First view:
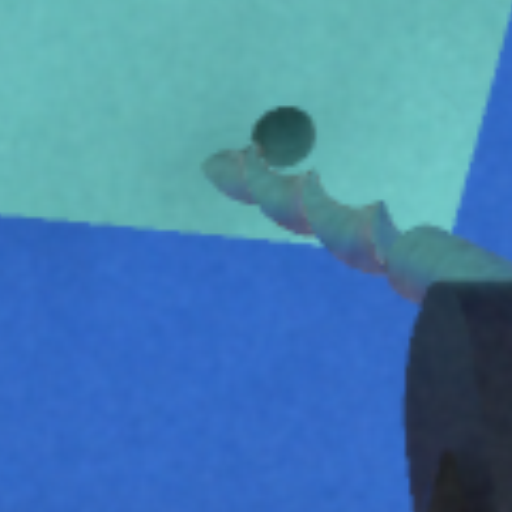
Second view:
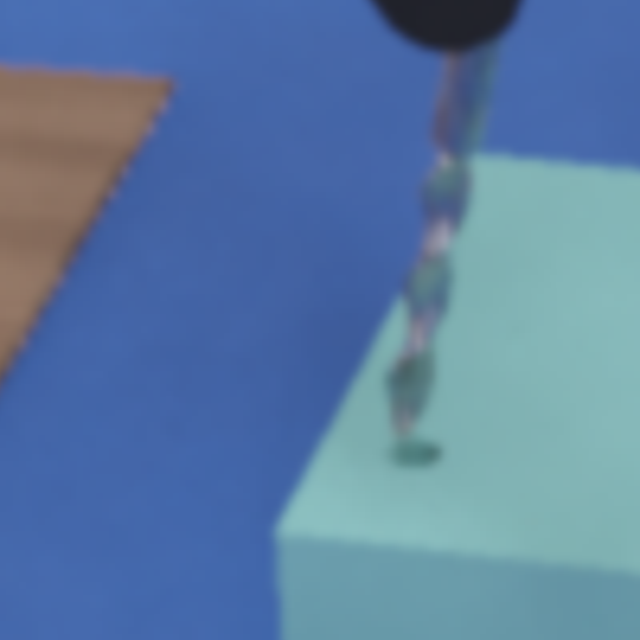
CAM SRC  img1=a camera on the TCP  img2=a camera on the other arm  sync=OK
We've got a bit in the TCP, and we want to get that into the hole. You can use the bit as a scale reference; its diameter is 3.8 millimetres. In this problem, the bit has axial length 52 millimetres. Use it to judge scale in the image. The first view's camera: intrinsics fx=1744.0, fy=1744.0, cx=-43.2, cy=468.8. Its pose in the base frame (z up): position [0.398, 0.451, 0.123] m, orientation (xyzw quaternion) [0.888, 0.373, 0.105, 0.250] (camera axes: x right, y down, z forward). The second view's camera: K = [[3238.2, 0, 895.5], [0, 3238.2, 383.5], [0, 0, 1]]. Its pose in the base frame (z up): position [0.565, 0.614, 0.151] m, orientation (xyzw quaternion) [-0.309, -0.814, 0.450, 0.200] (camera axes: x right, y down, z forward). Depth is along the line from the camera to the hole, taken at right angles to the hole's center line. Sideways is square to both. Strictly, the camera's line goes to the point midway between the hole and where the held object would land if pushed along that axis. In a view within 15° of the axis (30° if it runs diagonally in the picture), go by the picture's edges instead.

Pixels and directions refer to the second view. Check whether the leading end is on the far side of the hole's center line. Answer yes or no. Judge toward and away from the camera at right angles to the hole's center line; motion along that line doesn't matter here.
Yes
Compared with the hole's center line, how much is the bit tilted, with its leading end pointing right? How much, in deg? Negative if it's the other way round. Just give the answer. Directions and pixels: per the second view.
-9.3
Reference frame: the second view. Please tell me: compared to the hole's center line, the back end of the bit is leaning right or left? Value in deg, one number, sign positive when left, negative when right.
-9.3
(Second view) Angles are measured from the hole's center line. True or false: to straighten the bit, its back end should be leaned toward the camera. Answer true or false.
false
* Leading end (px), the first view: (228, 162)
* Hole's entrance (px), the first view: (283, 137)
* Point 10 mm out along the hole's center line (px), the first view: (309, 197)
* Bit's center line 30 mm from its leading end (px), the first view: (429, 266)
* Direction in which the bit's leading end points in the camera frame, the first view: [-0.19, -0.33, 0.92]
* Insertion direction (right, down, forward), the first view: [0.00, -0.52, 0.85]
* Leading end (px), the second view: (400, 422)
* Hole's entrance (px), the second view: (413, 453)
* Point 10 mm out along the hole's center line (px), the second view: (409, 342)
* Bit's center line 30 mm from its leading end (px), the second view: (457, 129)
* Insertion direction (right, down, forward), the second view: [-0.05, 0.86, 0.52]
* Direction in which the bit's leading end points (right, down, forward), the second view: [-0.24, 0.72, 0.66]
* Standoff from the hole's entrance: 1 mm
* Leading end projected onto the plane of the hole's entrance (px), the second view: (401, 428)
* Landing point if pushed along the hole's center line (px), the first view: (227, 159)
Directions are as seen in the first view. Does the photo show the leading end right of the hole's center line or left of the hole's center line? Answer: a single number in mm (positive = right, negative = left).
-4
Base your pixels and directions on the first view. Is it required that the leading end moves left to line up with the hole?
No
